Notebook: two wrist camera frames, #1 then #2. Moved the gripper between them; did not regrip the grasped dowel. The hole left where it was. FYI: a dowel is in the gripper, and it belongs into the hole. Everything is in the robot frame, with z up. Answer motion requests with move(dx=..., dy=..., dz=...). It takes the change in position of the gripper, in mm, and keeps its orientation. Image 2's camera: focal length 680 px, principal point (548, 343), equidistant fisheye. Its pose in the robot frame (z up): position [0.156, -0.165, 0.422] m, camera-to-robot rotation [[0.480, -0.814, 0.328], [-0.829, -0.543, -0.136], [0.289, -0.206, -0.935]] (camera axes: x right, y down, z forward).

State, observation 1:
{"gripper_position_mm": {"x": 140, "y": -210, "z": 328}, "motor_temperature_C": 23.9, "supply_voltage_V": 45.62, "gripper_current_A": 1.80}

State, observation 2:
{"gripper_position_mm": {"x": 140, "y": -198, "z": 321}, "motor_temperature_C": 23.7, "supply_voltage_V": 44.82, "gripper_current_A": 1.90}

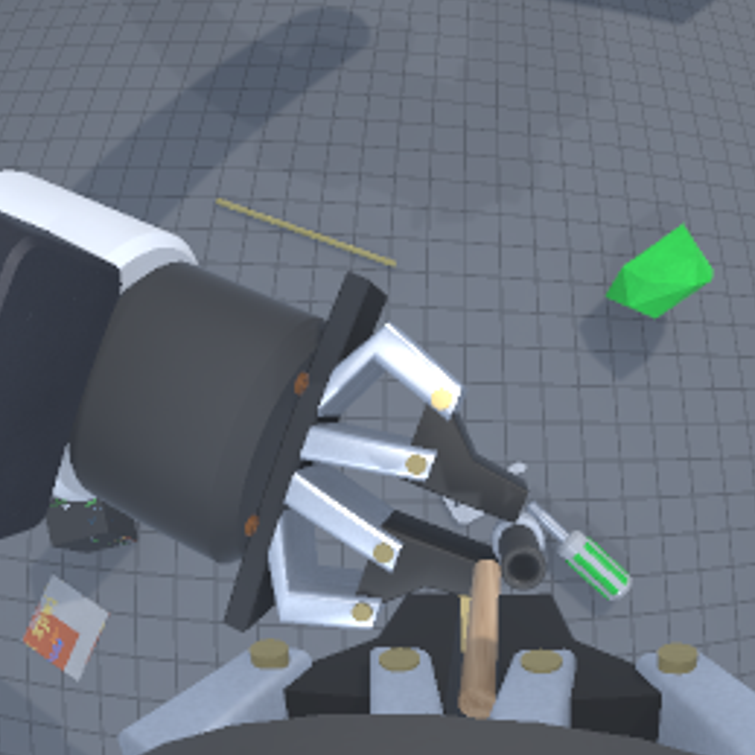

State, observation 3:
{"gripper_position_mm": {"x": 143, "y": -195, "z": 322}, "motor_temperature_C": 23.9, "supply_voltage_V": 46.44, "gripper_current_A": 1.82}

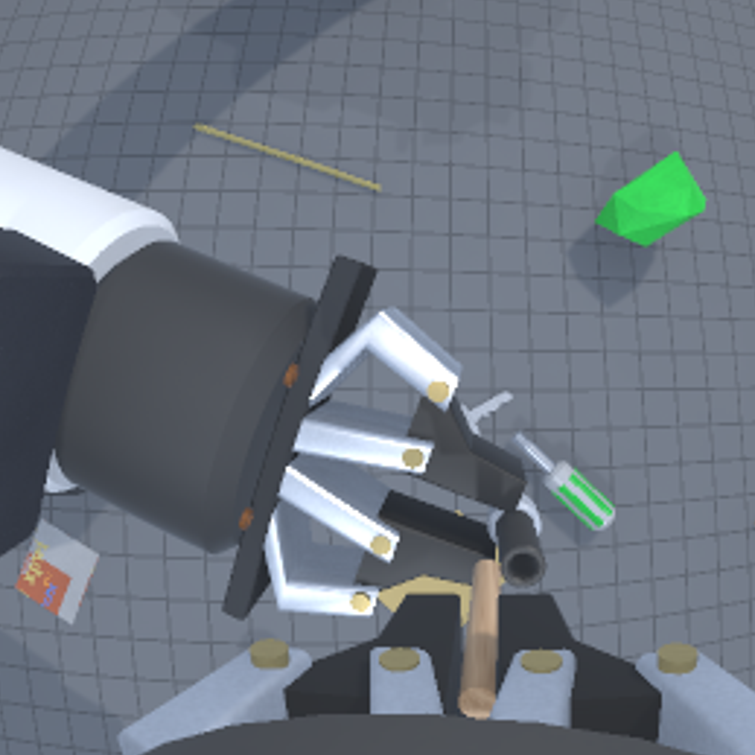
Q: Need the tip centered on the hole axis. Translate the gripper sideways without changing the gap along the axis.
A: move(dx=4, dy=-6, dz=1)
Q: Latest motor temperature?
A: 23.9 C
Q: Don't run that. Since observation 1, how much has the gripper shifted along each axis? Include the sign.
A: {"x": 3, "y": 15, "z": -6}
